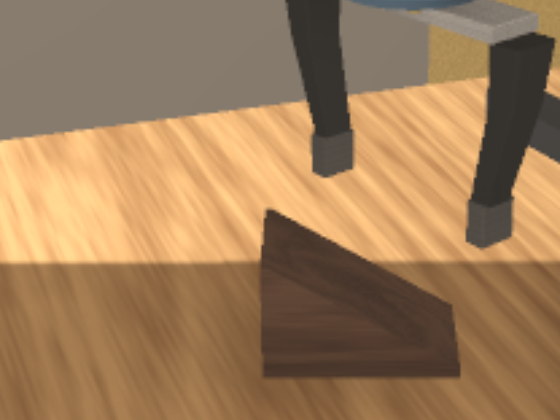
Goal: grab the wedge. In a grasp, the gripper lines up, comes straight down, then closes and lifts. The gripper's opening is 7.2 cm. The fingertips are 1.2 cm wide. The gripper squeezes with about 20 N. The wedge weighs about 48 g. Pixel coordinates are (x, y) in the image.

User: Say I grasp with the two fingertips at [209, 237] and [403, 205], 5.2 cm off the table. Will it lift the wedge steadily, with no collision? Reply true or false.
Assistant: false
